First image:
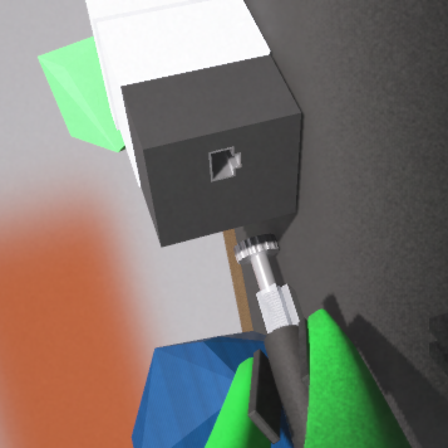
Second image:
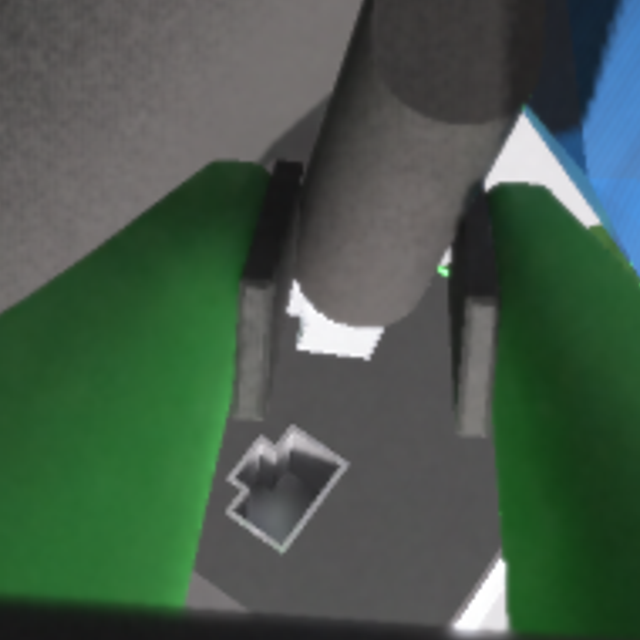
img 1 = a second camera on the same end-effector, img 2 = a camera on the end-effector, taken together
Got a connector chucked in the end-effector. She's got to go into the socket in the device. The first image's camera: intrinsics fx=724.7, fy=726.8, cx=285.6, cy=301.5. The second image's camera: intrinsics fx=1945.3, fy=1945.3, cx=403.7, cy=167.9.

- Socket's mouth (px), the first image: (222, 164)
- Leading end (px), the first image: (275, 295)
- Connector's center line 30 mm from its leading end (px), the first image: (303, 385)
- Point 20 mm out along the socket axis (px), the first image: (241, 209)
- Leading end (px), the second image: (337, 296)
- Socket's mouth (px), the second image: (287, 487)
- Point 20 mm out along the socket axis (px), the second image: (297, 432)
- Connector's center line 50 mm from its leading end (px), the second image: (441, 53)
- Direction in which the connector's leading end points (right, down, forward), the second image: [-0.18, 0.40, 0.90]
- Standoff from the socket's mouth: 51.1 mm
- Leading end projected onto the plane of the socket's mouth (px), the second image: (305, 464)
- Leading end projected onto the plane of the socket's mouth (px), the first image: (222, 172)
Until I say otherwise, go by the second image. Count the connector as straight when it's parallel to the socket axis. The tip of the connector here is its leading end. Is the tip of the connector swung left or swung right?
It's swung left.
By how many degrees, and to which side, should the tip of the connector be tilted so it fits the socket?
5° to the right
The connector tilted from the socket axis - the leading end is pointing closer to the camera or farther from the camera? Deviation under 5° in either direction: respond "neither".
neither
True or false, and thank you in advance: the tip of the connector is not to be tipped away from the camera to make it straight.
True
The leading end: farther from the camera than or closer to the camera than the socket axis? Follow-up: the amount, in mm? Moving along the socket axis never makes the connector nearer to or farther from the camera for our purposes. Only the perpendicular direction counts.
Farther, 3.1 mm
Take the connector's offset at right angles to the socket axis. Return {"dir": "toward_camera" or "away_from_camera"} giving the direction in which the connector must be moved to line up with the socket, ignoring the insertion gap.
{"dir": "toward_camera"}
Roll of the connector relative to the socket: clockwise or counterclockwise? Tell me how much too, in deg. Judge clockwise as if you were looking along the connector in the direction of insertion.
Counterclockwise, 31°
